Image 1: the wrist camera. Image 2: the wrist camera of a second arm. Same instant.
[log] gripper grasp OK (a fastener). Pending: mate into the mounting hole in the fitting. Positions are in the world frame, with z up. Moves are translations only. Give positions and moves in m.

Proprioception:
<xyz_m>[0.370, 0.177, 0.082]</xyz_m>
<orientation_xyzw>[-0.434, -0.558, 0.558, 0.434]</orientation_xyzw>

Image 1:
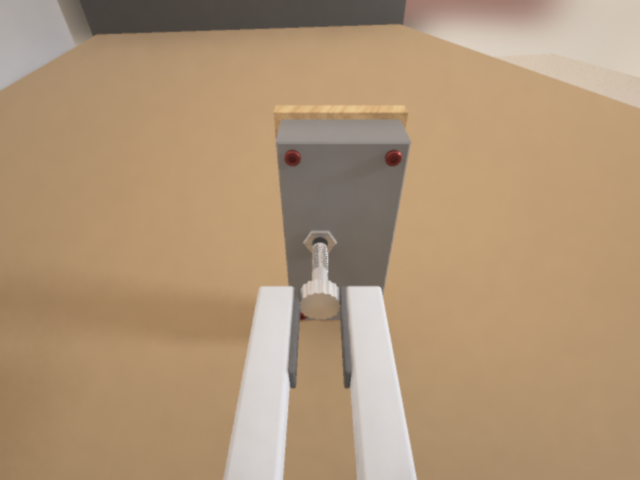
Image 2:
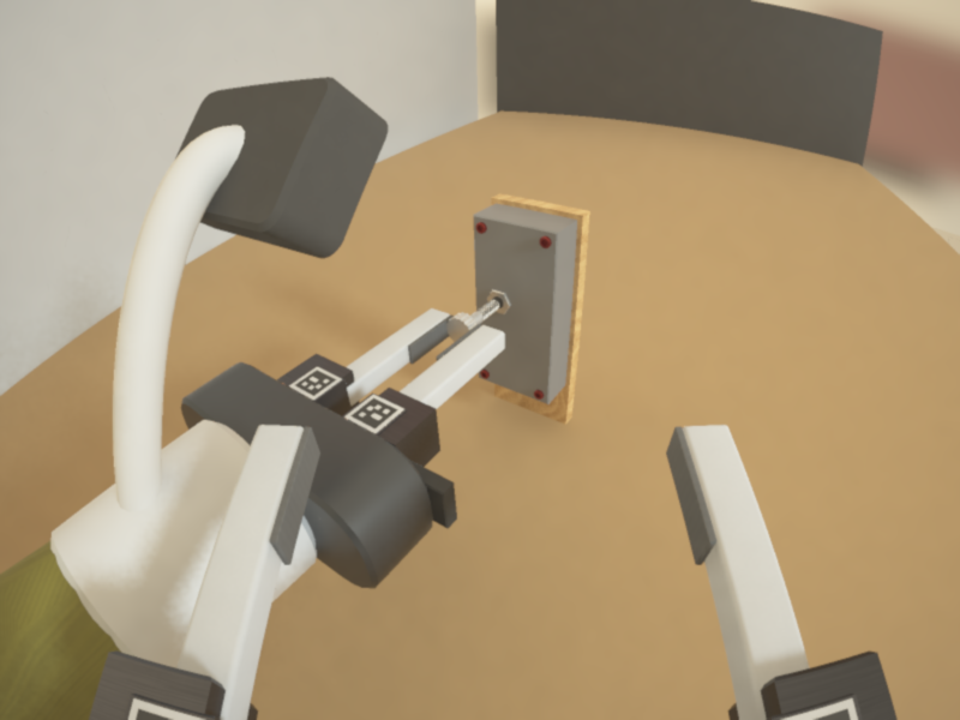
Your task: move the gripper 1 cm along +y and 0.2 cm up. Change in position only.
[0.000, 0.010, 0.002]
